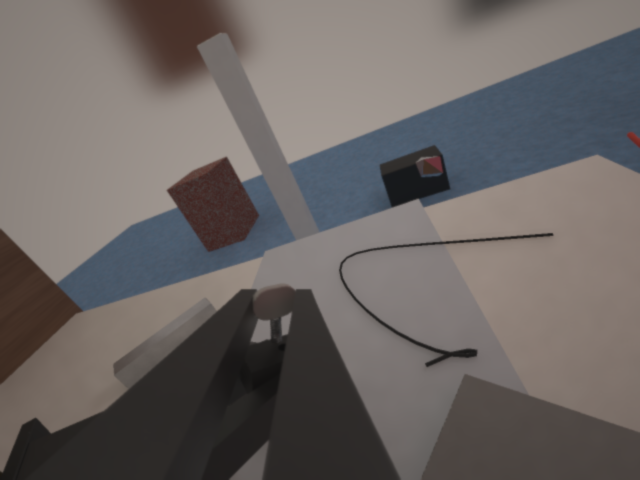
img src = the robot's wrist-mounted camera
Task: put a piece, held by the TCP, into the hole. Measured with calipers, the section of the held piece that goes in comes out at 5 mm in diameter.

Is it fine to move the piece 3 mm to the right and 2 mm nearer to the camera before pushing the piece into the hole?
Yes. It's already straight, so go ahead.
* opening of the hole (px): (284, 347)
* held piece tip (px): (276, 340)
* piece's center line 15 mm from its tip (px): (275, 308)
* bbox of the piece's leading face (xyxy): [270, 337, 282, 343]
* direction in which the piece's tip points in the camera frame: [0.00, 0.97, 0.26]
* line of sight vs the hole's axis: 57°
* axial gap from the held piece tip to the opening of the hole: 2 mm
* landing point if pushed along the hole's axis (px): (276, 344)
